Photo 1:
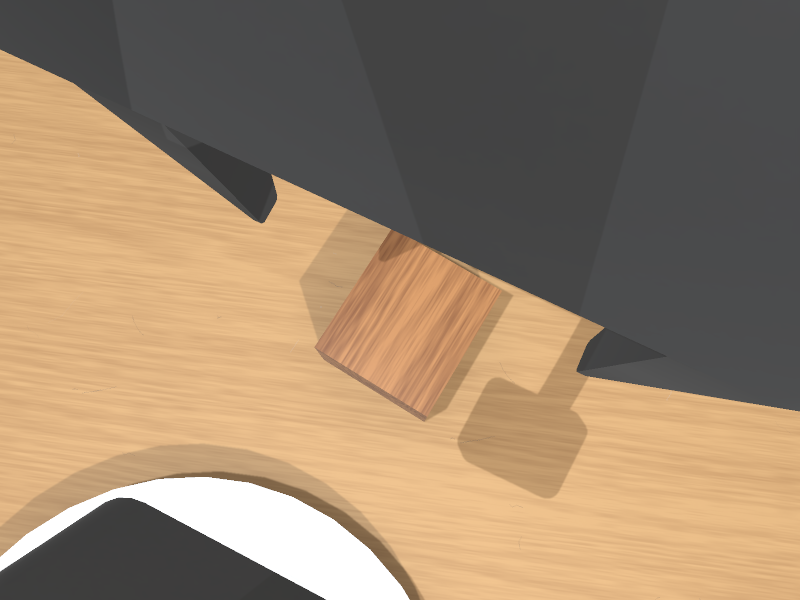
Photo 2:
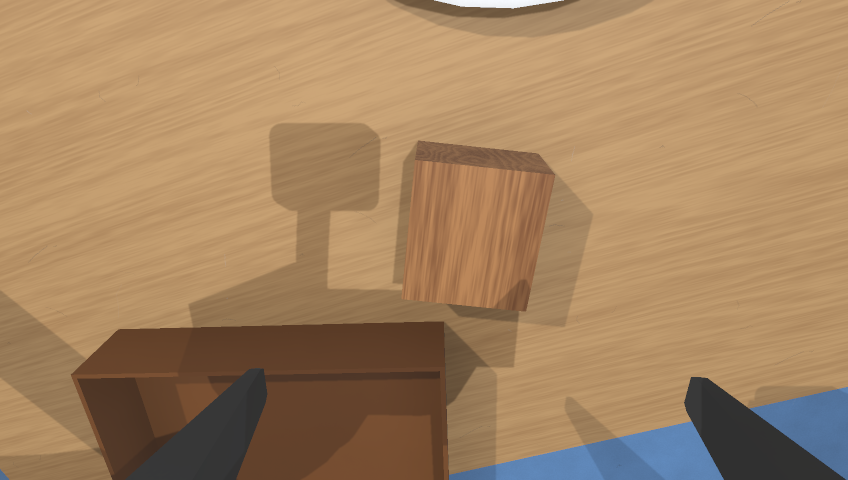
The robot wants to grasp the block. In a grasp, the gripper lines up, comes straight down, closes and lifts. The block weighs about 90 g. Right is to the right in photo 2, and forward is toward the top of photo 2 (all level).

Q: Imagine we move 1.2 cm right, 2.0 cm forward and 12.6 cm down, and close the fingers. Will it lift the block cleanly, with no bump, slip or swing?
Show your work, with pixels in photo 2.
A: Open fingertips: (375, 161) and (593, 164)
Their height above the table: 2.4 cm
Way in: clear.
The fingers overlap it by 1.4 cm from their tips.
Width at the pads: 5.9 cm
Once gripped, the pads press on it head-on.
Weight: about 90 g
Center of mass: (471, 224), 3.2 cm horizontally from the middle of where it's gripped
The pads can hold that.
Answer: Yes

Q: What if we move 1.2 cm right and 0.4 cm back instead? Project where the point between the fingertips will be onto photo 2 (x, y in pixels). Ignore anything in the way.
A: (525, 400)
